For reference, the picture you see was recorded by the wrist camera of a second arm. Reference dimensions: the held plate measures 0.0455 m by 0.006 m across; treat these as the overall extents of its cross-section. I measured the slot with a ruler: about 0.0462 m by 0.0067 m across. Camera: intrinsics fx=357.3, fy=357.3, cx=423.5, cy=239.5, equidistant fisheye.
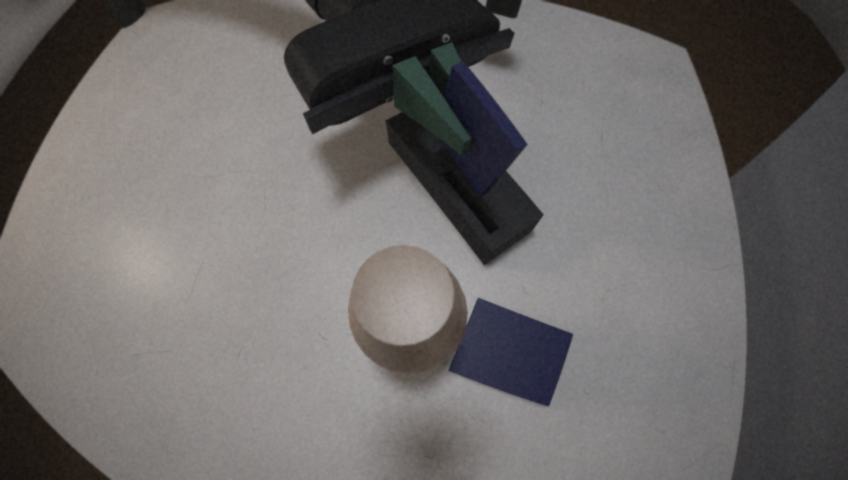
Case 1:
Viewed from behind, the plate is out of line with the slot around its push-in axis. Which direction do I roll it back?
Counterclockwise
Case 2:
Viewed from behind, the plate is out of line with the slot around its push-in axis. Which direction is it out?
Clockwise
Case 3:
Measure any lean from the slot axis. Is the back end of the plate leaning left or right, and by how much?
Right, 7°
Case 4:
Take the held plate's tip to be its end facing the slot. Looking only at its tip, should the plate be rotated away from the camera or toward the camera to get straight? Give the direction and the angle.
Toward the camera, 9°
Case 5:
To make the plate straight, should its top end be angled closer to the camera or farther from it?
It should be angled farther from the camera.
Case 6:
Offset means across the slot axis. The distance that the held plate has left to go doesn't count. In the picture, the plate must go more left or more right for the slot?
More right
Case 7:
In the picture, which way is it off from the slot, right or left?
left
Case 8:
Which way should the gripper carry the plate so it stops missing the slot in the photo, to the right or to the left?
It should carry it to the right.
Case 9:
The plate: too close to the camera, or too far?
Too far
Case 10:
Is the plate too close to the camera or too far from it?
Too far
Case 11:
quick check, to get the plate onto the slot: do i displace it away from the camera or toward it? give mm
toward the camera, 15 mm
